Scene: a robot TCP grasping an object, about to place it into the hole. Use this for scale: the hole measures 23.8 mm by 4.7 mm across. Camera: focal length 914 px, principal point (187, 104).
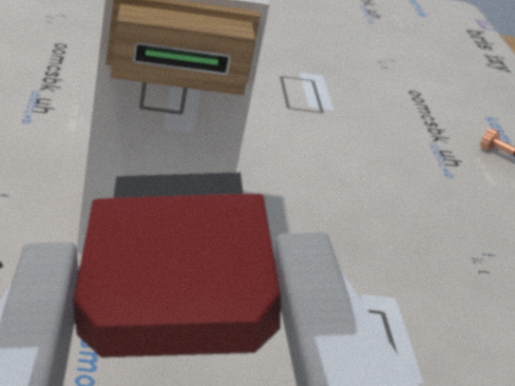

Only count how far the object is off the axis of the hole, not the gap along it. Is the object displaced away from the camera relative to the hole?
No

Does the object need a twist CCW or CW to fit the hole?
It needs a 10° twist CW.

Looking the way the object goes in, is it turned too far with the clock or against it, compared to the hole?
Against it

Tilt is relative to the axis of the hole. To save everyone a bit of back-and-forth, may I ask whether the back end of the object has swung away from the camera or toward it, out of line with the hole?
Toward
